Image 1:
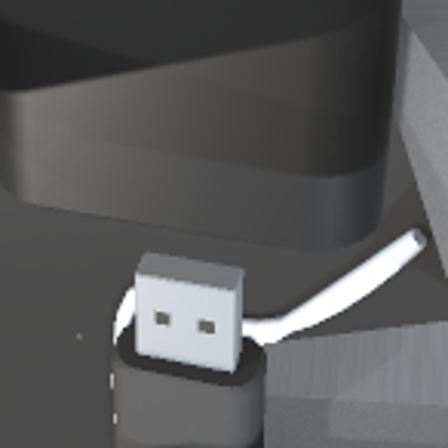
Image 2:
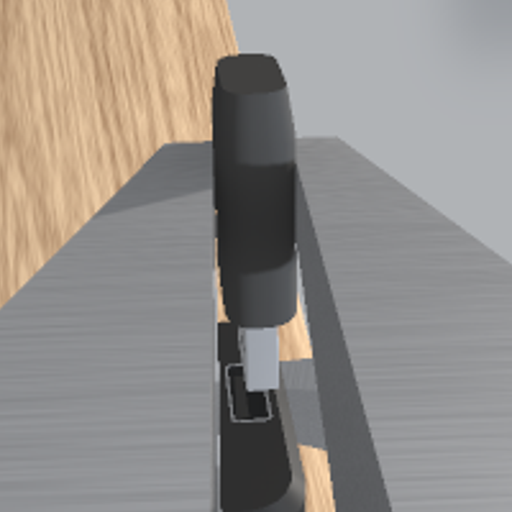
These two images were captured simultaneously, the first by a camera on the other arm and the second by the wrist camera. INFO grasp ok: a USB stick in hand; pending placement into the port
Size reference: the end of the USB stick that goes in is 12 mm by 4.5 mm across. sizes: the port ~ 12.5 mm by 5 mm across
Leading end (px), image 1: (189, 270)
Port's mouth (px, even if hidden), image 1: (160, 204)
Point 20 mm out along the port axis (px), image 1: (161, 339)
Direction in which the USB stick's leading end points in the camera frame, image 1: [-0.01, -0.91, -0.41]
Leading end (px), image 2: (258, 364)
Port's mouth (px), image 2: (247, 391)
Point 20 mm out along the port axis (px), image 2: (243, 275)
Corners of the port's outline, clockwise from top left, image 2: (227, 366), (259, 364), (269, 418), (234, 421)
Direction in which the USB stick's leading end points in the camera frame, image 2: [0.04, 0.93, 0.37]
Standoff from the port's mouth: 0.0076 m
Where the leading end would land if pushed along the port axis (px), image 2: (259, 407)
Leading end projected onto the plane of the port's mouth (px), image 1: (189, 217)

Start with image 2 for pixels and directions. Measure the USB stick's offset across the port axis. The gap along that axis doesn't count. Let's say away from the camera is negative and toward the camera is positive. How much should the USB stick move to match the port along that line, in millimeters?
-3.6 mm

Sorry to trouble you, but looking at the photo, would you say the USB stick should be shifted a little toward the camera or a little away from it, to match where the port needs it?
away

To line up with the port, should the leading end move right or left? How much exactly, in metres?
Left, 0.0017 m

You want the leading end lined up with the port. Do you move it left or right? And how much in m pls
Left, 0.0017 m

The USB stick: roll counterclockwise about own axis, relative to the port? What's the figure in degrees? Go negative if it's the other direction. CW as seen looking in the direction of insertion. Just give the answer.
0

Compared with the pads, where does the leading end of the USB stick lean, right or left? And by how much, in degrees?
0°
